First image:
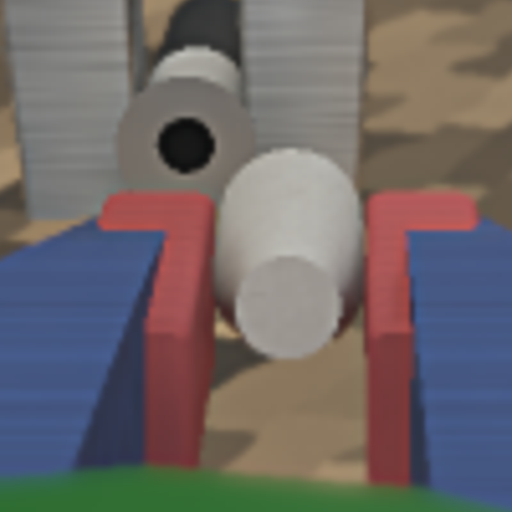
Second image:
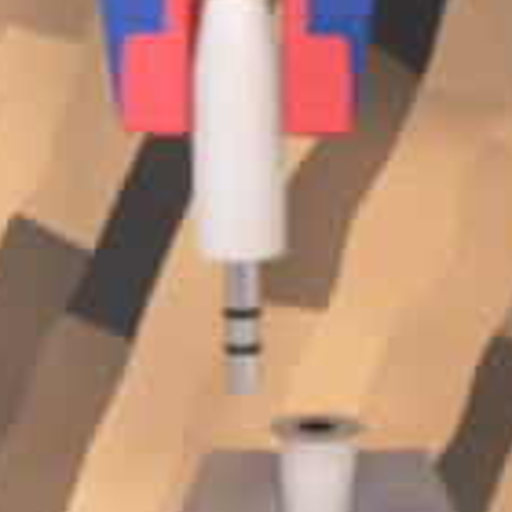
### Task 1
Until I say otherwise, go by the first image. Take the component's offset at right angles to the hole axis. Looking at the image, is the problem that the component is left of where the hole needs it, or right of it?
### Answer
It's right of it.

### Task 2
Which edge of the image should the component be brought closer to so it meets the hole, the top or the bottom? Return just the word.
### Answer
top

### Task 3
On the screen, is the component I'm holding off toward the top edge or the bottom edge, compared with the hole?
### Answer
bottom

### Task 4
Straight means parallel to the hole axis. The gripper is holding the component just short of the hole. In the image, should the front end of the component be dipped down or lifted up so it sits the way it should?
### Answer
up

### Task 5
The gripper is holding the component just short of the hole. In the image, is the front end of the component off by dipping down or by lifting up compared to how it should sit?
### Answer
down

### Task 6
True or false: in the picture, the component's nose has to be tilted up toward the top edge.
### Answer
True
